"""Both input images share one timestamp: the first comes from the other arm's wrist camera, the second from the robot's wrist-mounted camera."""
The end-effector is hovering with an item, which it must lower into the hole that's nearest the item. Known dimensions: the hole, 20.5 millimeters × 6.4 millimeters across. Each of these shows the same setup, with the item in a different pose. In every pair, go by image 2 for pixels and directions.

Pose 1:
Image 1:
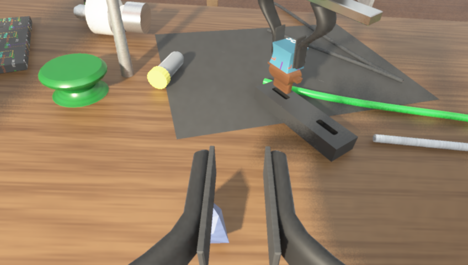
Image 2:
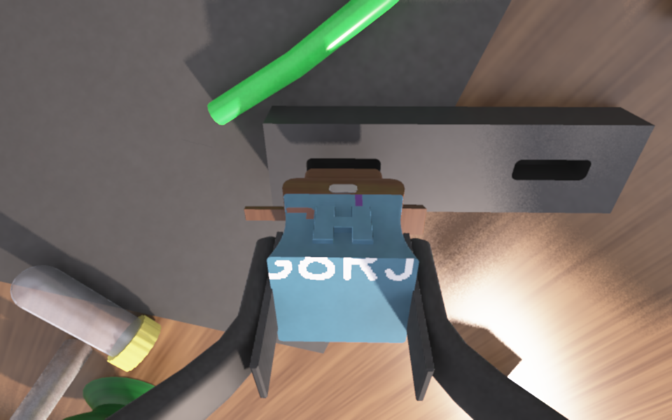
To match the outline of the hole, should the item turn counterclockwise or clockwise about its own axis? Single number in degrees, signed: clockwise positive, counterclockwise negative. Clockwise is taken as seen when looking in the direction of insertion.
0

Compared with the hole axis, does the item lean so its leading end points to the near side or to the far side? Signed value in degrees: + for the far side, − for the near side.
0

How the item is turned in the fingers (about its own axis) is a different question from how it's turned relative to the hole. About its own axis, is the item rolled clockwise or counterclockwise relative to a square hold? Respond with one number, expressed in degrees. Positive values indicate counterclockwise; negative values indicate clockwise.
0

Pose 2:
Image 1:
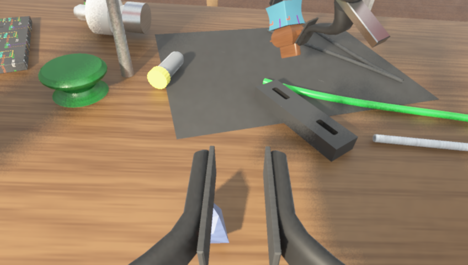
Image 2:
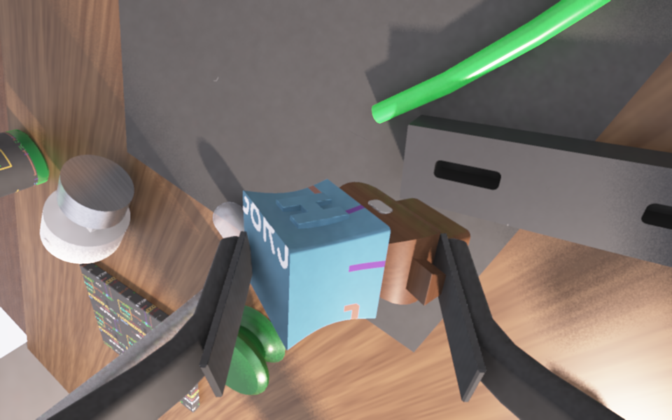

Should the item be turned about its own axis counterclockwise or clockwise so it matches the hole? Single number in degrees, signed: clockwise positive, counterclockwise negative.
0

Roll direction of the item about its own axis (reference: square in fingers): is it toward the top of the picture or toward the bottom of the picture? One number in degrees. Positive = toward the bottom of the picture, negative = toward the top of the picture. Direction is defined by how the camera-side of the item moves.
9

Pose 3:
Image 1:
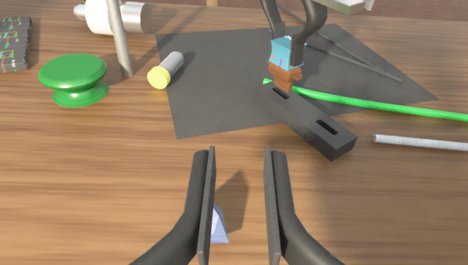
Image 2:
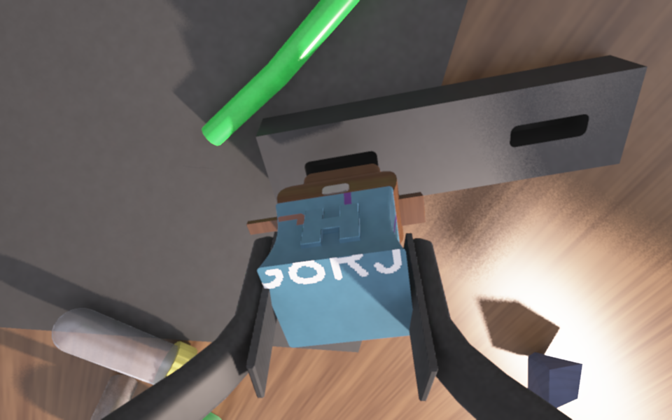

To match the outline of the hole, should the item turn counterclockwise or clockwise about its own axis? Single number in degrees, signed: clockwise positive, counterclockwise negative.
1

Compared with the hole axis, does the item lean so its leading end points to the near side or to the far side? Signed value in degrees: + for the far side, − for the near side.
0

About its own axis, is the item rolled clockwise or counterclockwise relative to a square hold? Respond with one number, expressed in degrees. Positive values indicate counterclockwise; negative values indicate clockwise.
11

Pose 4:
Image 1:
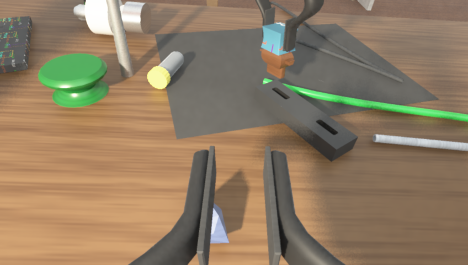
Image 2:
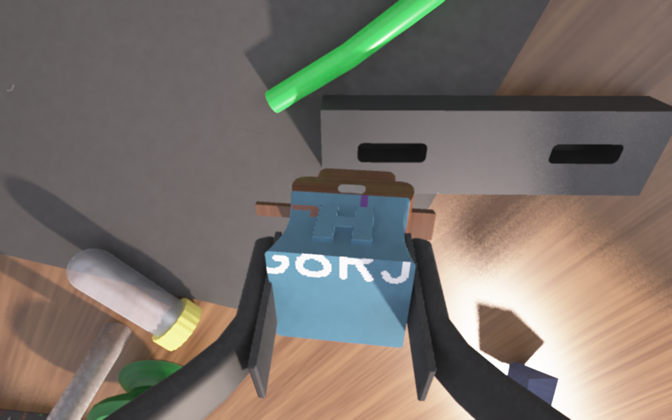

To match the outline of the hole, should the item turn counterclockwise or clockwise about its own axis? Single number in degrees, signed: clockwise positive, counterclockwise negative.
0

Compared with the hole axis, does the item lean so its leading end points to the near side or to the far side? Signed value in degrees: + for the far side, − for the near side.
1

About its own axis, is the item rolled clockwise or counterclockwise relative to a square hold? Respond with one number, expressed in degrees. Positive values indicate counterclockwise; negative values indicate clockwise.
0

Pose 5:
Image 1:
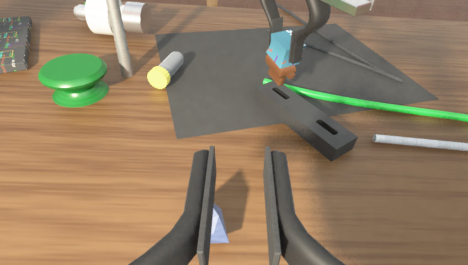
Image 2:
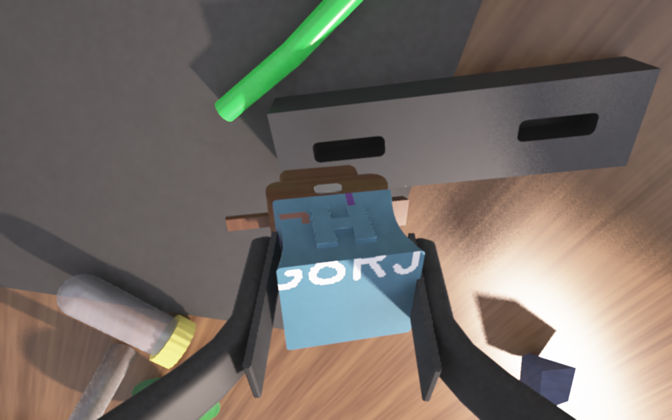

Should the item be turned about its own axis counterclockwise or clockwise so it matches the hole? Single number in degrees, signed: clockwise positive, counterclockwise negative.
-7

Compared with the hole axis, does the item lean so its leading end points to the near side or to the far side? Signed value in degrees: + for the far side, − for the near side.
-1

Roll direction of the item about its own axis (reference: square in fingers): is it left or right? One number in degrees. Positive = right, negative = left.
0
